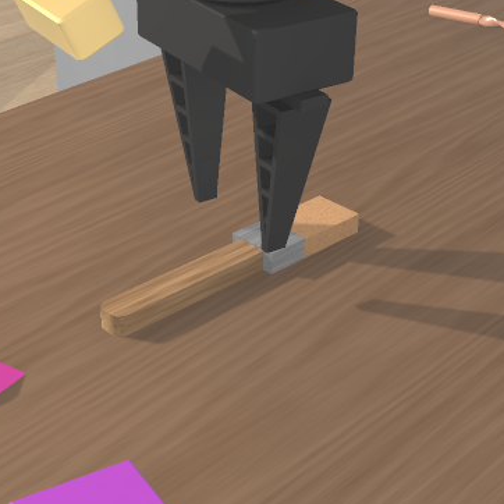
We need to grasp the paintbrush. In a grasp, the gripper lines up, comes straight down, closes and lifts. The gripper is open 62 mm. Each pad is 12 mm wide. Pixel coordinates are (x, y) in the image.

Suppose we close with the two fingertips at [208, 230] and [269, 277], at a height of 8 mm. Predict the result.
It's held firmly, and lifts cleanly.
